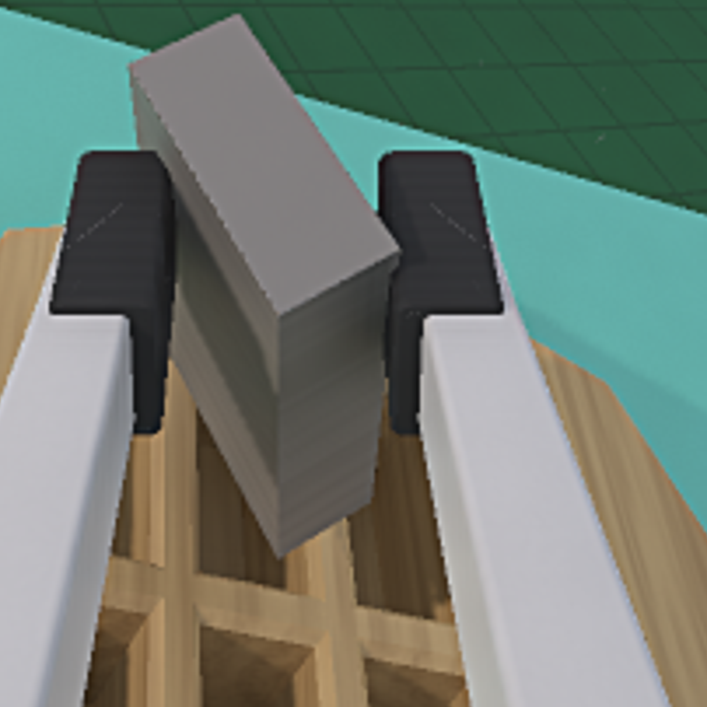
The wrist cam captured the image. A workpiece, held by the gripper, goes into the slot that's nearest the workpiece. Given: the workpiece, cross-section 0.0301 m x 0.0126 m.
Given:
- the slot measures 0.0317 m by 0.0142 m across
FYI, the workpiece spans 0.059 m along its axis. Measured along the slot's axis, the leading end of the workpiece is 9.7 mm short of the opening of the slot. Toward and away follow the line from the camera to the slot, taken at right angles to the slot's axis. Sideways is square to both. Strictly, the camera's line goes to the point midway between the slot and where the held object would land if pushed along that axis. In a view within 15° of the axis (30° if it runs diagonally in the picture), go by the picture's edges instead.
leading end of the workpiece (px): [261, 416]
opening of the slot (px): [252, 456]
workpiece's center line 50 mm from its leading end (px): [257, 201]
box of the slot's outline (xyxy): [198, 340, 314, 588]
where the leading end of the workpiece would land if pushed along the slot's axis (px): [230, 465]

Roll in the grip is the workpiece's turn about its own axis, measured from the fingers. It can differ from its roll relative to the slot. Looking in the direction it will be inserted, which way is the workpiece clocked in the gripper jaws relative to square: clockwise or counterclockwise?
Counterclockwise

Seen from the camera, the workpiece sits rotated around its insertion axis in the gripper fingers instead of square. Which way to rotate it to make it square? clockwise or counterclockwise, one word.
clockwise

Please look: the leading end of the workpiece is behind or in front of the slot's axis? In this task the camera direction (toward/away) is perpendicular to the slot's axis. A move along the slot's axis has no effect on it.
in front

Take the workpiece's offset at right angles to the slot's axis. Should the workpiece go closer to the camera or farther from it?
Farther

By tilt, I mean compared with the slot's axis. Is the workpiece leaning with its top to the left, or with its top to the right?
Top to the left

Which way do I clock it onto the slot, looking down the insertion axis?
Clockwise

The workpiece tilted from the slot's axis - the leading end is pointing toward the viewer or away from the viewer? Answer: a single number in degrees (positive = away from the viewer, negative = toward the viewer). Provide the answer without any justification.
26

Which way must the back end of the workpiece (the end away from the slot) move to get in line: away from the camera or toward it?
Away from the camera
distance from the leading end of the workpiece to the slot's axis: 3.7 mm
